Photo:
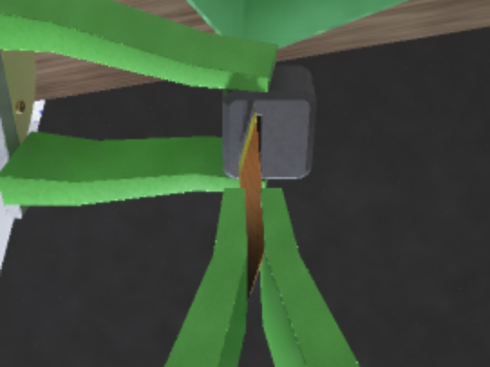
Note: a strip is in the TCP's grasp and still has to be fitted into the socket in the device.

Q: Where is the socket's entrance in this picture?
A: [258, 144]

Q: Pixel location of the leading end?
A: [246, 132]

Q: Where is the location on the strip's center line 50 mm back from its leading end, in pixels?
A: [254, 252]

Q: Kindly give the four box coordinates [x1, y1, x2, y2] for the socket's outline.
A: [255, 115, 261, 171]

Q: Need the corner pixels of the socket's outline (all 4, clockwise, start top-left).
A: [256, 115], [261, 115], [260, 171], [255, 171]

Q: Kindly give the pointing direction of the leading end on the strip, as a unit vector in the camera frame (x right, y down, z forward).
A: [0.01, -0.50, 0.87]

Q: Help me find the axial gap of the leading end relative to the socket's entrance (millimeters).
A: 0.8 mm

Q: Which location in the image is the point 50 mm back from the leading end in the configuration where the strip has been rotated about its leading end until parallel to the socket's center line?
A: [251, 259]

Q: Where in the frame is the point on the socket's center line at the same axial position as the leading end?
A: [258, 145]

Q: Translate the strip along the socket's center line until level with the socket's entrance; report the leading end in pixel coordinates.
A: [246, 130]

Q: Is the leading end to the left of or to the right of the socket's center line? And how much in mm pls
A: left, 3.2 mm

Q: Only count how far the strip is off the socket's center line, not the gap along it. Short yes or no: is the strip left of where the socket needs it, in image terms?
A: Yes

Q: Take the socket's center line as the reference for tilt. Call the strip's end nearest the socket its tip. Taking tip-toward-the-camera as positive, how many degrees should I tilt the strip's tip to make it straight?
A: 2 degrees

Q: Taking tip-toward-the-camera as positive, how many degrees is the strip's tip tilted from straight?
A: -2 degrees

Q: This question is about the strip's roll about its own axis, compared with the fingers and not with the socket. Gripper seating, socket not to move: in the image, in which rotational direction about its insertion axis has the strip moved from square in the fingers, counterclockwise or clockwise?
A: Clockwise

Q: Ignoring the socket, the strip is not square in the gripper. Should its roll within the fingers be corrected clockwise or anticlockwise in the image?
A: Anticlockwise

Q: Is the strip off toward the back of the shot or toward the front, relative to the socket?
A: Toward the front

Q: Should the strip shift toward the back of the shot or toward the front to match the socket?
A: Toward the back

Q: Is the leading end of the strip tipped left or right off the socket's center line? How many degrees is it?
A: left, 1°

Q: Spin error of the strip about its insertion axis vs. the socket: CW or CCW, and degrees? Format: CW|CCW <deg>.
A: CW 13

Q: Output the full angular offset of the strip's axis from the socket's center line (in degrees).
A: 2°
